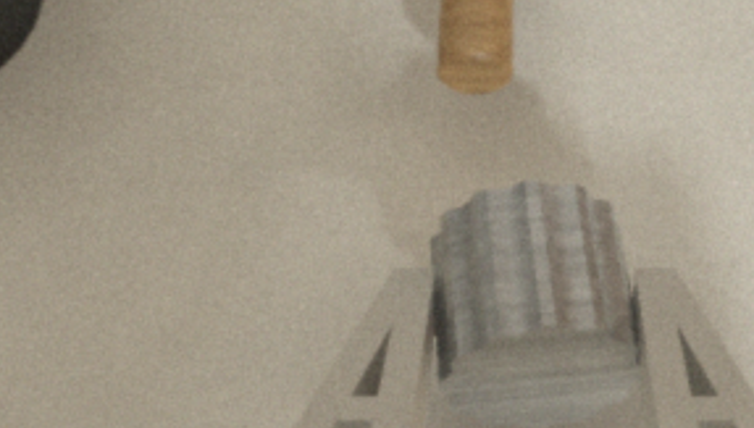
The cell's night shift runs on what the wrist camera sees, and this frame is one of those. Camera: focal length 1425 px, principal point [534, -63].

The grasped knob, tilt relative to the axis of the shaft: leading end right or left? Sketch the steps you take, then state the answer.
Leading end at [525, 237]
10 mm back along its center line: [535, 321]
If it were straight, that would be at [525, 328]
The difference has a component of 10.2 px right
At about 9.99 px/mm, that's 10.2 / 9.99 = 1.0 mm
Its rear end leans asin(1.0 / 10) = 6° that way, so its leading end points left
Final answer: Left
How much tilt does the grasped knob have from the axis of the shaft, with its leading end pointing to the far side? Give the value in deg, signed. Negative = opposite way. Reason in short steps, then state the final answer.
Leading end at [525, 237]
10 mm back along its center line: [535, 321]
If it were straight, that would be at [525, 328]
The difference has a component of 5.3 px to the near side
At about 3.99 px/mm, that's 5.3 / 3.99 = 1.3 mm
Its rear end leans asin(1.3 / 10) = 7° that way, so its leading end points to the far side
Final answer: 7
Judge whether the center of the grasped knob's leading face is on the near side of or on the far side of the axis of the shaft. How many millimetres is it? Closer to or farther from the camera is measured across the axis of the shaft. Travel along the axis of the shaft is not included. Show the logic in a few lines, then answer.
Leading end at [525, 237], shaft at [474, 76]
Gap along the axis ≈ 20.8 mm
Pushed straight on, it lands at [526, 69]
Its miss has a component of 8.2 px to the near side
Scale that way ≈ 4.71 px/mm
Offset = 8.2 / 4.71 = 1.7 mm
Final answer: Near side, 1.7 mm
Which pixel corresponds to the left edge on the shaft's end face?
[441, 76]
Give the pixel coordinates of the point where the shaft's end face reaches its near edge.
[474, 58]
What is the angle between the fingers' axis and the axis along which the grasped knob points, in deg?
28 degrees
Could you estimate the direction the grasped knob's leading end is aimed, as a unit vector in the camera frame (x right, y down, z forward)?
[-0.11, -0.70, 0.71]
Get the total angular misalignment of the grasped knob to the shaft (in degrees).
10 degrees
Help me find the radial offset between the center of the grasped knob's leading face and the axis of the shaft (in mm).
6.1 mm
